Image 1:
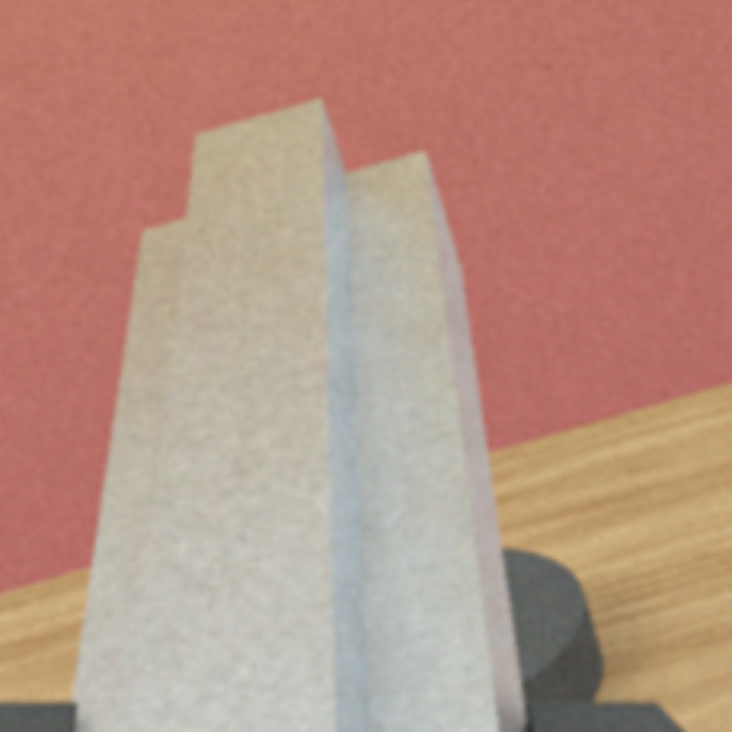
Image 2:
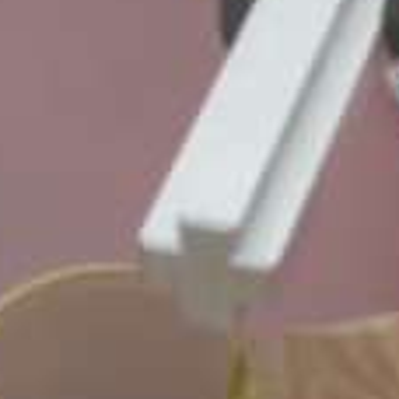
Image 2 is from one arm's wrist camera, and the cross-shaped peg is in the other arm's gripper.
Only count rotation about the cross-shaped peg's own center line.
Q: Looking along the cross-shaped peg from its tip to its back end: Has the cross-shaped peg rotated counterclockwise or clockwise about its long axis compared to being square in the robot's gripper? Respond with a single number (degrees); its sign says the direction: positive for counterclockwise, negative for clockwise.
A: -16.9
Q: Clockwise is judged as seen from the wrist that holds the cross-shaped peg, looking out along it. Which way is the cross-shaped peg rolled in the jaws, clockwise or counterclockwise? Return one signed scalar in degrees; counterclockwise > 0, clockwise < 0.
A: 16.9
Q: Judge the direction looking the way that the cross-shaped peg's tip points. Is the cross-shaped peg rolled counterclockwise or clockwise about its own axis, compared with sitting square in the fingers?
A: Counterclockwise
